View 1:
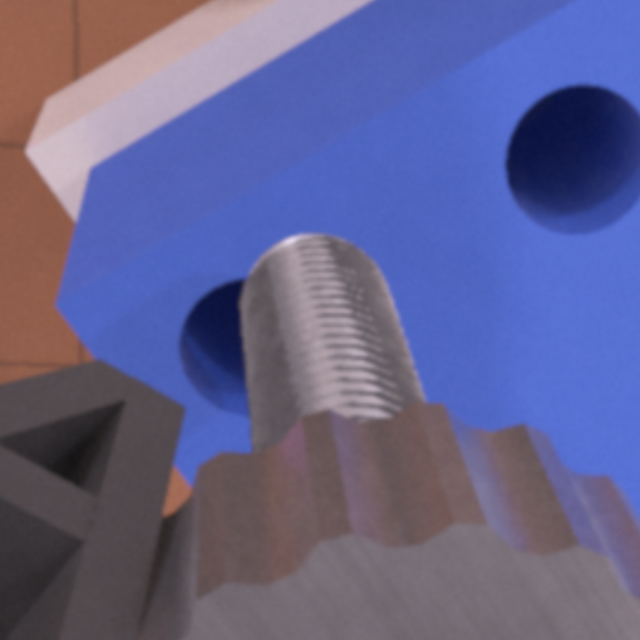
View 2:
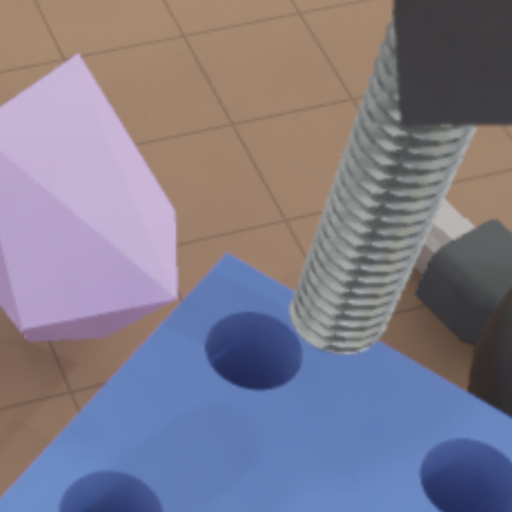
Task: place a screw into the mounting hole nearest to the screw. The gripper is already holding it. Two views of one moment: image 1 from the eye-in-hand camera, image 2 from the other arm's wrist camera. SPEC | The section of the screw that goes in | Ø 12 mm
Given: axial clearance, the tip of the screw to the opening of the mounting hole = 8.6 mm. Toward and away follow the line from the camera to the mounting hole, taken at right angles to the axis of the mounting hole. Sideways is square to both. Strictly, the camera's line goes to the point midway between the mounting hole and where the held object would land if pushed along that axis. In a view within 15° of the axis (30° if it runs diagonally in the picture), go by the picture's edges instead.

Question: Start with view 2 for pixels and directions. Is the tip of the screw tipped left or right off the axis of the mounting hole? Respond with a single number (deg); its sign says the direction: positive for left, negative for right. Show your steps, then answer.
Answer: Tip at [336, 319]
30 mm back along its center line: [411, 132]
If it were straight, that would be at [411, 132]
The difference has a component of 0.0 px left
At about 9.78 px/mm, that's 0.0 / 9.78 = 0.0 mm
Its back end leans asin(0.0 / 30) = 0° that way
=> 0
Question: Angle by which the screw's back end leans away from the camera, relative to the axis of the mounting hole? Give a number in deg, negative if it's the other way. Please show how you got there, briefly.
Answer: If it were straight, the screw would be seen about 42° from end-on
It's seen about 42° from end-on
Its back end leans 42 - 42 = 0°
=> 0
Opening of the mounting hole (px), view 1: [255, 348]
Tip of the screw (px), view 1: [315, 302]
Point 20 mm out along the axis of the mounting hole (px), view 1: [263, 445]
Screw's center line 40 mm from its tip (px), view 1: [362, 538]
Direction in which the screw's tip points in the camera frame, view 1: [-0.18, -0.46, 0.87]
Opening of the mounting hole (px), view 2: [253, 350]
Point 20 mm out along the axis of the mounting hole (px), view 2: [289, 242]
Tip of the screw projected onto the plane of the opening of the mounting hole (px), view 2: [318, 362]
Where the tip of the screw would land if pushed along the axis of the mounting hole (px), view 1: [308, 269]
